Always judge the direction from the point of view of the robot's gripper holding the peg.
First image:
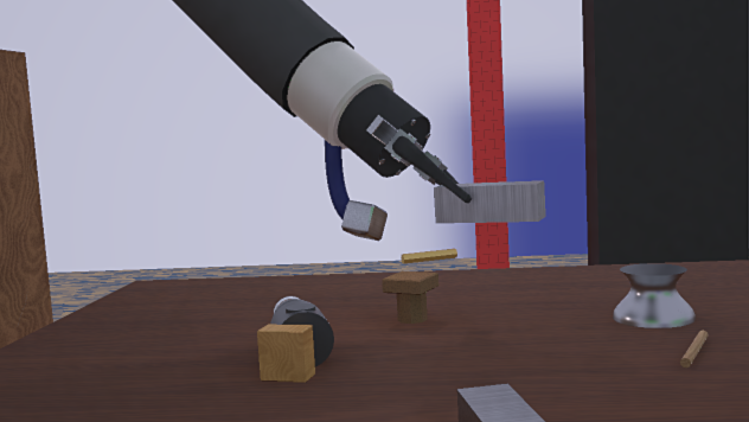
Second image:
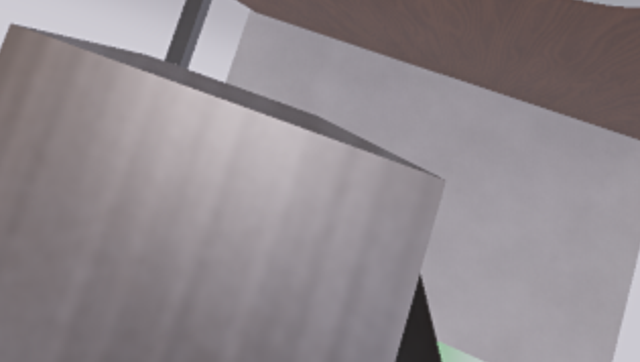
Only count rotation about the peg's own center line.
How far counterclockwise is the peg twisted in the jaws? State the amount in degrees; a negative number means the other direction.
-19.3
